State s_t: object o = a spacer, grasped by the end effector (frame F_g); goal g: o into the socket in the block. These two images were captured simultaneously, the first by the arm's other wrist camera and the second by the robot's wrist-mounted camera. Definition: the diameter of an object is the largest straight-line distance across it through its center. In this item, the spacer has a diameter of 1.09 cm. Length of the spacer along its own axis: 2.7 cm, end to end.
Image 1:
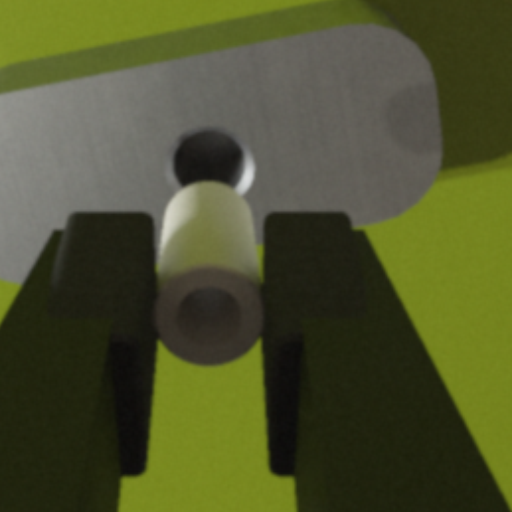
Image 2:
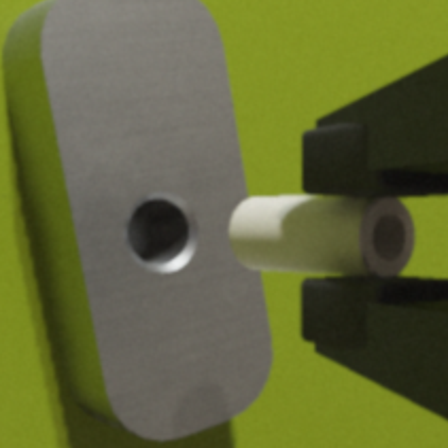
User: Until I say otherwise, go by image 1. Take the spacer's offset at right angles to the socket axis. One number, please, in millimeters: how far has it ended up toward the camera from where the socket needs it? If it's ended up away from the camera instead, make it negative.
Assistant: +3 mm

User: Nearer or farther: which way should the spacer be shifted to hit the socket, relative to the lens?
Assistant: Farther

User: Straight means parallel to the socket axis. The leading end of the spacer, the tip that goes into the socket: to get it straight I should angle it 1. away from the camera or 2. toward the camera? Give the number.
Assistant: 2

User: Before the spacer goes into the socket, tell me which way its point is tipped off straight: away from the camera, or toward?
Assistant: Away

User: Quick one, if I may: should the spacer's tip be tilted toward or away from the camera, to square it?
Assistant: Toward
